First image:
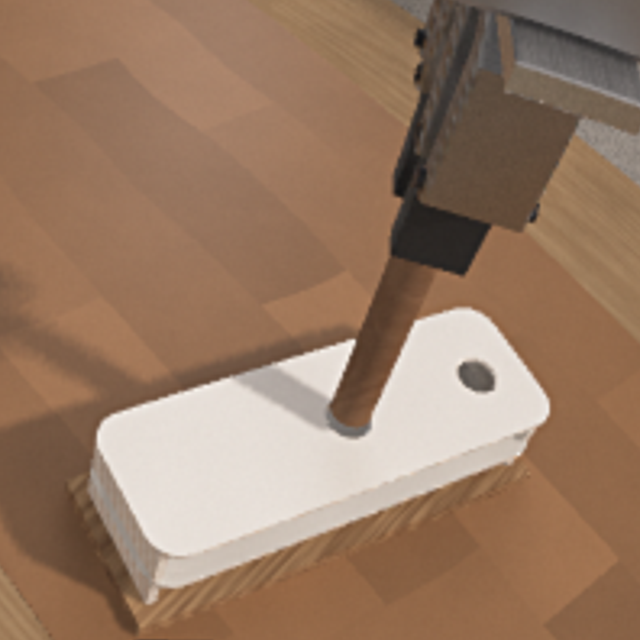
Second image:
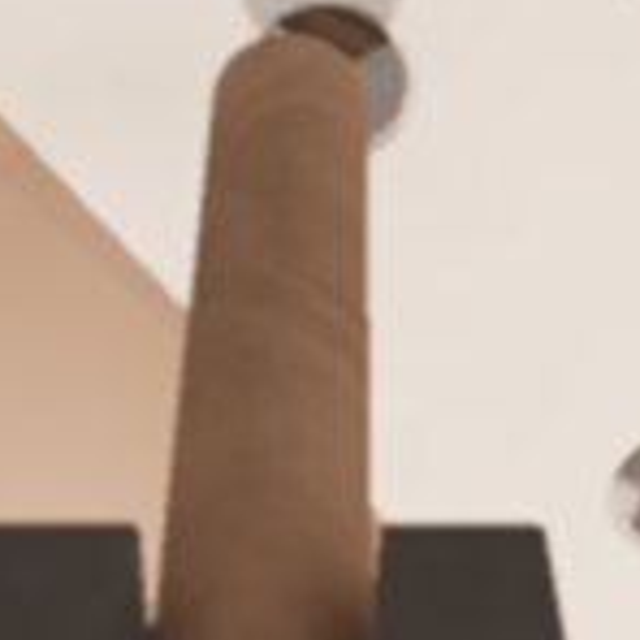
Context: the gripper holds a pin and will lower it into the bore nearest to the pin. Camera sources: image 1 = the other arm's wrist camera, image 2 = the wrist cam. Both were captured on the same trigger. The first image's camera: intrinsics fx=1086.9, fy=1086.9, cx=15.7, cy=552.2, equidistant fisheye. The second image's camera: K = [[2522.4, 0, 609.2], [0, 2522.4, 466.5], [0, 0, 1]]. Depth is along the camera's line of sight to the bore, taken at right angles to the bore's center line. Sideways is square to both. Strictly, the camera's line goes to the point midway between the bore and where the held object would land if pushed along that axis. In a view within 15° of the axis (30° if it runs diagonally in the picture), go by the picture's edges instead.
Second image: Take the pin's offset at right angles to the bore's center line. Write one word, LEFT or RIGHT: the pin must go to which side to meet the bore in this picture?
RIGHT

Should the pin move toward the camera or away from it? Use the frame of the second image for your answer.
away

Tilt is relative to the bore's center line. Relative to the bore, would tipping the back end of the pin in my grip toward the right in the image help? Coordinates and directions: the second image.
No

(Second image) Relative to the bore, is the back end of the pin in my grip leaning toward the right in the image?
Yes
